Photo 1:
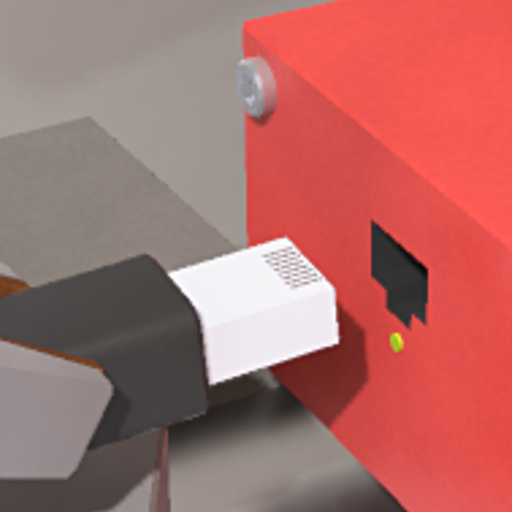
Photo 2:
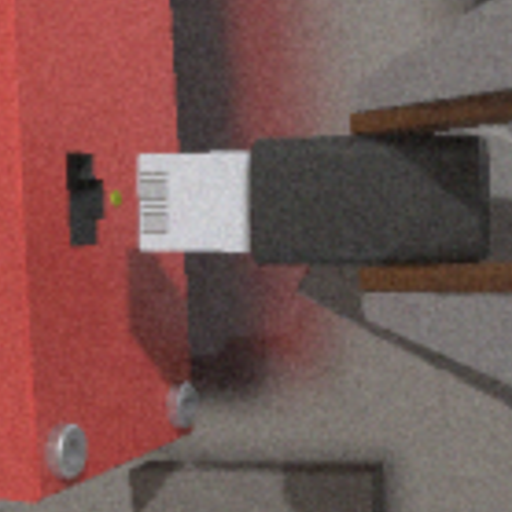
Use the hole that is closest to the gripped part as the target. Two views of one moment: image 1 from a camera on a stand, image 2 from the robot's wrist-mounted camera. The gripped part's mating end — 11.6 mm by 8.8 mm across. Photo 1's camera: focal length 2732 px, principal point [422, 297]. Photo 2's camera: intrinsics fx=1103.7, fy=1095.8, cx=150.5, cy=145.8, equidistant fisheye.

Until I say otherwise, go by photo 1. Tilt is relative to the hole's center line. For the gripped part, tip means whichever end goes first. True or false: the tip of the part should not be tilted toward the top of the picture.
True
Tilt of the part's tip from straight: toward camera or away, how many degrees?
Toward, 5°
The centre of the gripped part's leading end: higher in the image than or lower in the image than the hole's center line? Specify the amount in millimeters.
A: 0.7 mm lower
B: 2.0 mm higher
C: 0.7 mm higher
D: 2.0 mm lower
C
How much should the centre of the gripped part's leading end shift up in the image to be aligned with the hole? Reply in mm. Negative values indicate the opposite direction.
-0.7
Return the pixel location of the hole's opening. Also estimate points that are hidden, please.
[398, 272]
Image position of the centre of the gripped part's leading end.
[313, 288]
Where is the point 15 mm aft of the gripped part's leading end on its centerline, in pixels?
[179, 331]
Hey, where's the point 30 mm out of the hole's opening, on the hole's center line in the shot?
[135, 343]
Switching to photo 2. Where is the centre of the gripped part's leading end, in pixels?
[148, 202]
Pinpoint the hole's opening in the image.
[82, 199]
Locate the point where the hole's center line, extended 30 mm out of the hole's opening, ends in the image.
[306, 185]
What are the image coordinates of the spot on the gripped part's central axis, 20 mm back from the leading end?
[306, 200]
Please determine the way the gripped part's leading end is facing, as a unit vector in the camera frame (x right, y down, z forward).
[-0.92, 0.03, 0.39]
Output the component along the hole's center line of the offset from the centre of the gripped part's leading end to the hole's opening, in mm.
9.5
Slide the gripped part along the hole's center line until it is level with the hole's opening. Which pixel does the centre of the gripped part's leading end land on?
[81, 206]
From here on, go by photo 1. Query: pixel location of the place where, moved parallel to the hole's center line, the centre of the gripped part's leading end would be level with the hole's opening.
[394, 267]
